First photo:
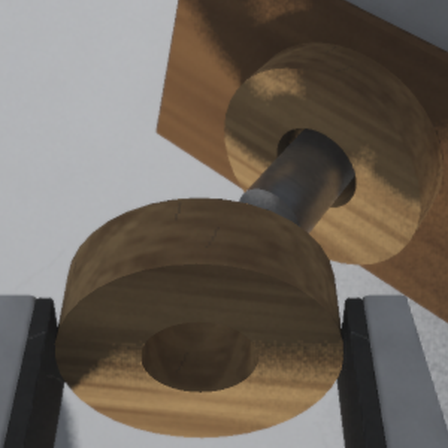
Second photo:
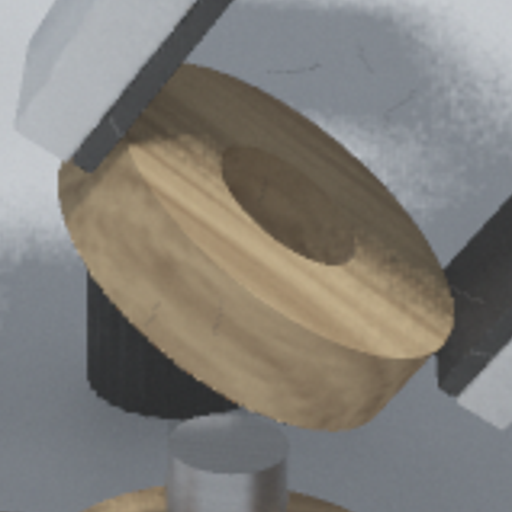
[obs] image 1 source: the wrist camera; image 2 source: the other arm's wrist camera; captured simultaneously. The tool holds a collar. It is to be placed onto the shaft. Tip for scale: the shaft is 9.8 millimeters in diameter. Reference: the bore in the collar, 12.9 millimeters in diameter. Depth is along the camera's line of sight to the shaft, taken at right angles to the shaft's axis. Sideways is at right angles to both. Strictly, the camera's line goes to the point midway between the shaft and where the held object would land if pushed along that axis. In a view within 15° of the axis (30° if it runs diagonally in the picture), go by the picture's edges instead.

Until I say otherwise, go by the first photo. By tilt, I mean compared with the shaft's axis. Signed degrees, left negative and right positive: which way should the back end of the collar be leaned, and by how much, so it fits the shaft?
-33.4°
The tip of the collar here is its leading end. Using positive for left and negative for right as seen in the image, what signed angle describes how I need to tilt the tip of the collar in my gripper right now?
-33.4°
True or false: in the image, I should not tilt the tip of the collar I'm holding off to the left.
True
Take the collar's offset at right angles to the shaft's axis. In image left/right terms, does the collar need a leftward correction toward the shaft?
No
